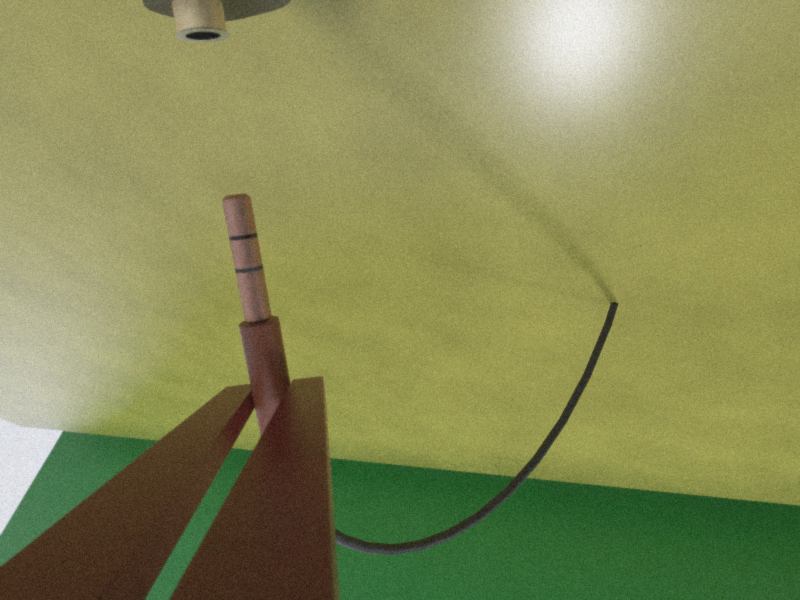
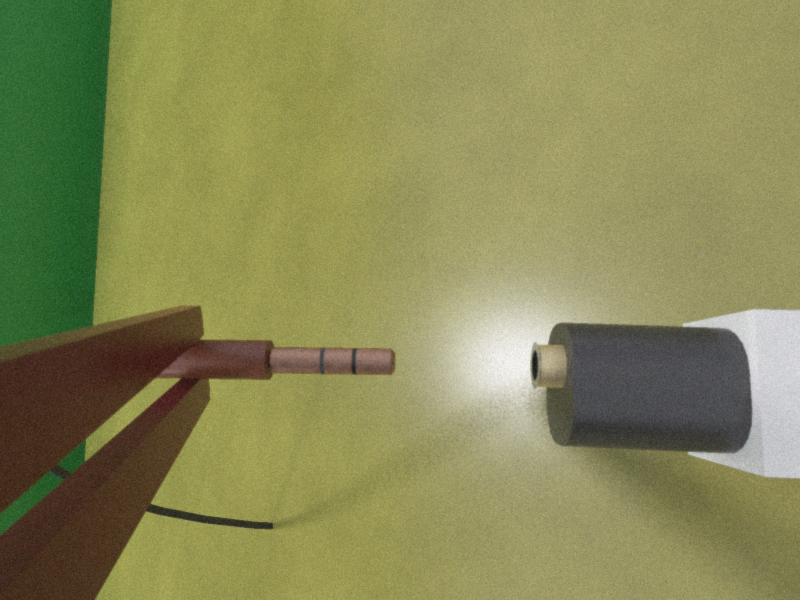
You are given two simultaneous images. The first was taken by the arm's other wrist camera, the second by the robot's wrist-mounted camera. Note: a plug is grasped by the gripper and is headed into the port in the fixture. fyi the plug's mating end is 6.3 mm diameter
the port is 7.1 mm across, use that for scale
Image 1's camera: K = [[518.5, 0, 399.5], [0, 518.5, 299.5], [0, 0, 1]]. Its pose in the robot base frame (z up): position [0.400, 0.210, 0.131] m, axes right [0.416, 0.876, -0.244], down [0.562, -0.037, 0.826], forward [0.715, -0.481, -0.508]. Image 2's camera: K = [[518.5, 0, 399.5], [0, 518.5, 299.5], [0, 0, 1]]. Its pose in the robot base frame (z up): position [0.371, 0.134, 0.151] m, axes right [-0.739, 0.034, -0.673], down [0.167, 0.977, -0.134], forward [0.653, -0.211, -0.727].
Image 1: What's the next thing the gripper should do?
Move the plug 0.9 mm left. Then guide it straight in.
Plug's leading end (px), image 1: [235, 194]
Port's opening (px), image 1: [203, 35]
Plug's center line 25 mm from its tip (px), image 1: [255, 301]
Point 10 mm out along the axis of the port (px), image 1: [212, 86]
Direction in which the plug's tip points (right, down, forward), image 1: [-0.11, -0.96, -0.24]
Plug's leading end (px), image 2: [395, 361]
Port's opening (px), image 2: [535, 365]
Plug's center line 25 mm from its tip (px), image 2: [290, 360]
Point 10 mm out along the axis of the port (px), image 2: [491, 363]
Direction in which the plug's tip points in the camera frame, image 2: [1.00, 0.01, -0.03]
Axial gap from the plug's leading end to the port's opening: 32.7 mm
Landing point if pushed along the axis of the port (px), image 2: [534, 367]
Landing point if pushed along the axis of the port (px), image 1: [207, 36]
